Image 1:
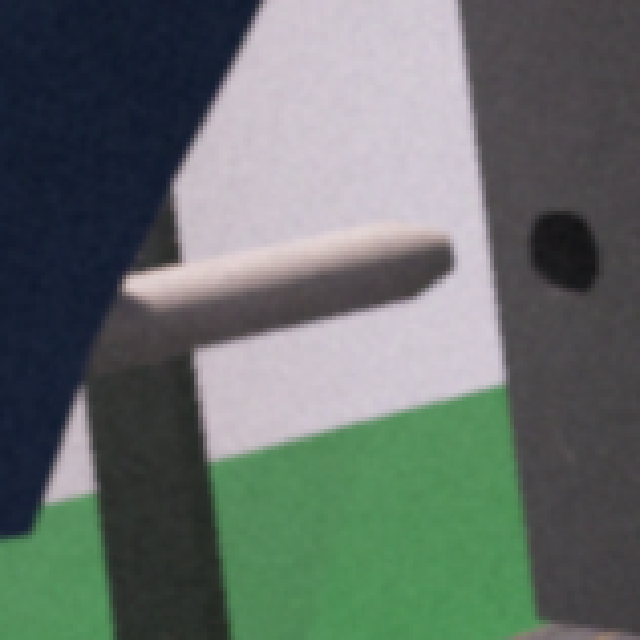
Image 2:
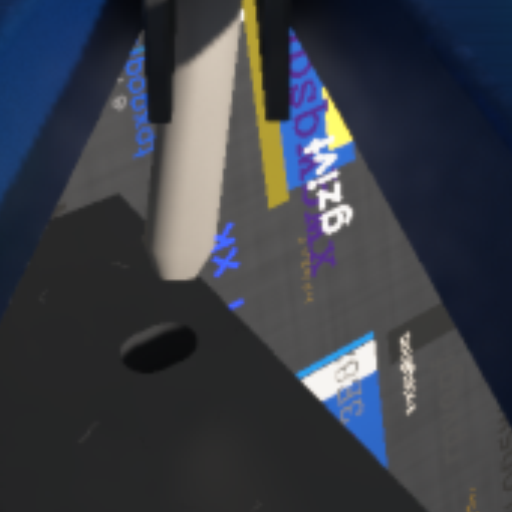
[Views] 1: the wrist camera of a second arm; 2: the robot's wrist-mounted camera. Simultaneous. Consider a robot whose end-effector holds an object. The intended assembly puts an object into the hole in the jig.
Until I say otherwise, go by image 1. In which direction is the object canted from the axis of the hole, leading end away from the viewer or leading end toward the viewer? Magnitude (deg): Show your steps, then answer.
If it were straight, the object would be seen about 55° from end-on
It's seen about 70° from end-on
Its tail end leans 70 - 55 = 15° away from the viewer, so its leading end points toward the viewer
=> 15 degrees toward
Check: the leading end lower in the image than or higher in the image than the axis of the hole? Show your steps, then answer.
Leading end at [442, 250], hole at [563, 253]
Gap along the axis ≈ 11.6 mm
Pushed straight in, it lands at [544, 230]
Its miss has a component of 26.7 px toward the top of the picture
Scale that way ≈ 10.8 px/mm
Offset = 26.7 / 10.8 = 2.5 mm
=> higher
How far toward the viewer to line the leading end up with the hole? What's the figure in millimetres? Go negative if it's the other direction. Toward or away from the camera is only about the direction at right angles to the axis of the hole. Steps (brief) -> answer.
Image 1: leading end at [442, 250], hole at [563, 253]
Image 2: leading end at [175, 272], hole at [159, 347]
Let g be the gap along the axis, d the offset away from image 1's camera, and s the offset downward in image 1
s ≈ -2.5 mm
In image 1 it looks 10.6 mm out along the axis: 0.79 g + 0.61 d = 10.6
In image 2 it looks 3.2 mm across the axis (right is positive): 0.86 d - 0.51 s = 3.2
Solving: g = 11.7 mm, d = 2.2 mm
=> 2.2
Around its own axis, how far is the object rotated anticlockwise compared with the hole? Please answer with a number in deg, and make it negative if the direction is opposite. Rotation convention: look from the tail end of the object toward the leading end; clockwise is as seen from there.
-7
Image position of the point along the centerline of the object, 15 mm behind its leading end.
[283, 287]
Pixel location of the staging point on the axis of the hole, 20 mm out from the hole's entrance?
[384, 291]
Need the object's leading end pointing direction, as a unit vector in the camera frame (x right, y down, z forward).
[0.86, -0.16, 0.49]
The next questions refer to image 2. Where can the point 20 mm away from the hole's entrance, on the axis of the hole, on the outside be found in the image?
[144, 213]
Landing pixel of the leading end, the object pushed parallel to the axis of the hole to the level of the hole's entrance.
[183, 349]
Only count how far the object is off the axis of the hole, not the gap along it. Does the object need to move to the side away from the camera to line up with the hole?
Yes
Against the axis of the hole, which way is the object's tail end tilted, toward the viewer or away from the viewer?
away
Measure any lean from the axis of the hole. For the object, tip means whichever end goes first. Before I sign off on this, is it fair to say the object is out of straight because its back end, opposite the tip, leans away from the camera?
Yes
